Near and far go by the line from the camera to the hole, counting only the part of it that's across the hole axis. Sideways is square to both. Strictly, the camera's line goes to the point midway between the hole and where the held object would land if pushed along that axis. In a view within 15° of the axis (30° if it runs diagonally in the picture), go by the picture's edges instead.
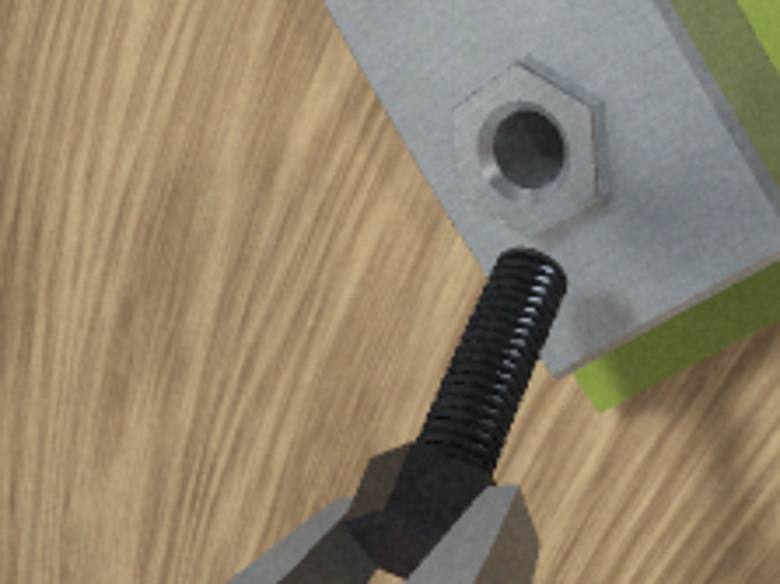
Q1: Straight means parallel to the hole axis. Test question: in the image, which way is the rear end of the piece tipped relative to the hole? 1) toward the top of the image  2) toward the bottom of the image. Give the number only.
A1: 2
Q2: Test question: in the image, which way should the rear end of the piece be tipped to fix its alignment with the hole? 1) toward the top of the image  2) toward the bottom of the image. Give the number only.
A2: 1
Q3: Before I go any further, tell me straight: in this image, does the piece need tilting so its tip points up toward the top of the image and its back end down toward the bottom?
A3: No
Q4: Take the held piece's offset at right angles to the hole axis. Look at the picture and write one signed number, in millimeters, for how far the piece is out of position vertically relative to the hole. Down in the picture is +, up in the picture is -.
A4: +16.2 mm
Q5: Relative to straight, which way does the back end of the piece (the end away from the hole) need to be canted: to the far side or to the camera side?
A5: Camera side
